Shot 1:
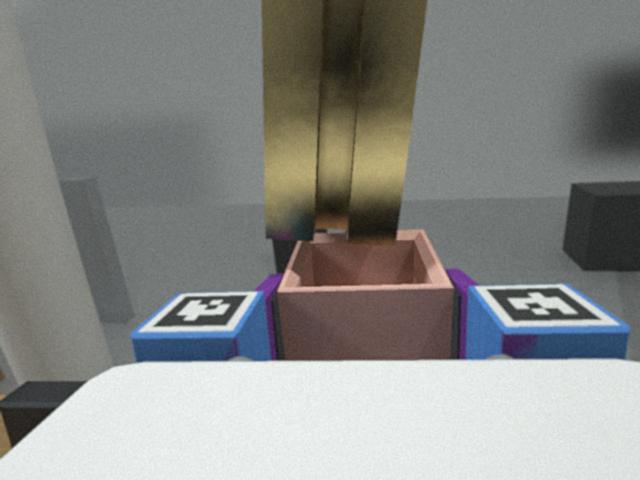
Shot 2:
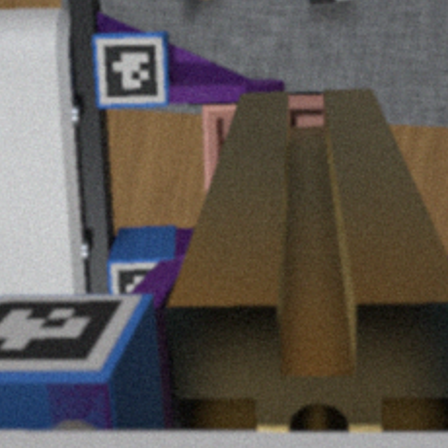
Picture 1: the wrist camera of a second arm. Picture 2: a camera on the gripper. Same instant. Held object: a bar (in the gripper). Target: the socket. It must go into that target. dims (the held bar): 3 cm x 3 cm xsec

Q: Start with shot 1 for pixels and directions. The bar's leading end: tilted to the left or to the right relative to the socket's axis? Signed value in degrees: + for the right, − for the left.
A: -7
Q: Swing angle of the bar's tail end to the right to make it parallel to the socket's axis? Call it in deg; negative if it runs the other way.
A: -7
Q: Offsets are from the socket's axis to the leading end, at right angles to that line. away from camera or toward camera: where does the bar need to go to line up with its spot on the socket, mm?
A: toward camera, 7.0 mm
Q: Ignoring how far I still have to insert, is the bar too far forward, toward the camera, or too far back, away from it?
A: It's too far back.
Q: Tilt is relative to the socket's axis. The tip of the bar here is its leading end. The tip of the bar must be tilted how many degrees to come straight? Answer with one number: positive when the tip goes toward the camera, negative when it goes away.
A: +3°
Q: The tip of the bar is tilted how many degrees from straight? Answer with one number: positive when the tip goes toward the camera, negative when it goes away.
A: -3°
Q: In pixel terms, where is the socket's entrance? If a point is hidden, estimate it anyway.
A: (362,254)
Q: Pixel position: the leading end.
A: (332,220)
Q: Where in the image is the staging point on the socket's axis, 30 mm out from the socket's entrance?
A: (357,133)
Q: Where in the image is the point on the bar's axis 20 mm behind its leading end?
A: (336,143)
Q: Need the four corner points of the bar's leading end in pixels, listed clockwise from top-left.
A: (284,200), (383,205), (395,246), (265,238)
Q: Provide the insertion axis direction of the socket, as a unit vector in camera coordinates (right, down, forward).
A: [0.07, 0.94, 0.33]
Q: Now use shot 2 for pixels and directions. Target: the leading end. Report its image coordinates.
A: (307,153)
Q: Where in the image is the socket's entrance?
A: (278,178)
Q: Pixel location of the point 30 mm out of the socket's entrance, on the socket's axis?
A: (282,208)
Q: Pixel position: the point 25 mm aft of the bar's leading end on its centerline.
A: (309,189)
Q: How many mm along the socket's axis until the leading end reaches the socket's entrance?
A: 7.5 mm
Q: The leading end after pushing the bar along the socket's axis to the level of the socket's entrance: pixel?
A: (305,148)
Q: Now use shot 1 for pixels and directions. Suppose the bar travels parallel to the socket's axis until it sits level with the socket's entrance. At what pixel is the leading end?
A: (334,246)
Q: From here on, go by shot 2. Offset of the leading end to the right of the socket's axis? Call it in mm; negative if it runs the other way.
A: 6.6
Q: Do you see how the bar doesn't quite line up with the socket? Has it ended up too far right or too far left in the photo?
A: It's ended up too far right.
